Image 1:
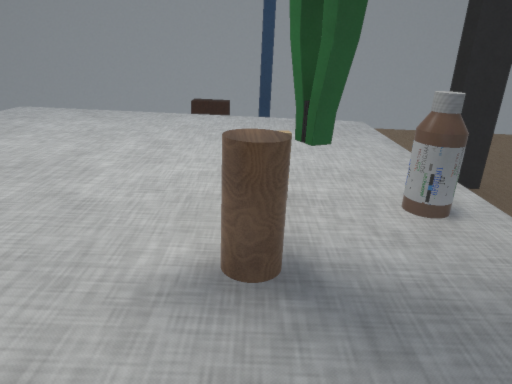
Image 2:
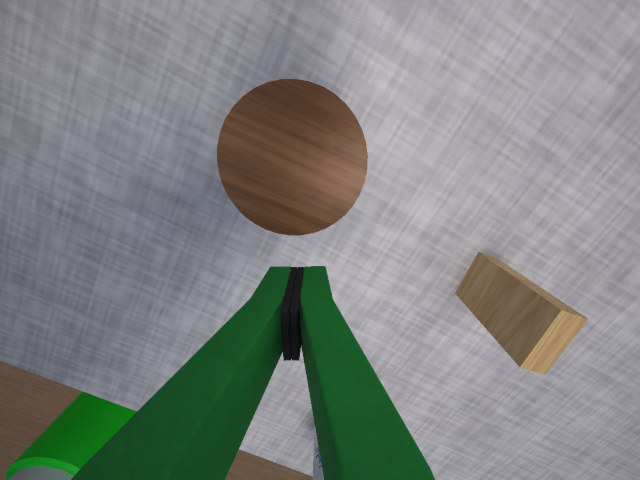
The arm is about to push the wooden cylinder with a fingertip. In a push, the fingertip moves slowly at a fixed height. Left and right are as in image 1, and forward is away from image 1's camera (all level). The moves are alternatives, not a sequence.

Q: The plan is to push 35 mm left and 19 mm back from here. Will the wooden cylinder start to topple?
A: Yes

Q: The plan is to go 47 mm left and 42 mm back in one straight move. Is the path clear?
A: No

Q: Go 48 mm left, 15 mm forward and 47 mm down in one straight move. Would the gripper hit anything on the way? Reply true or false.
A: true
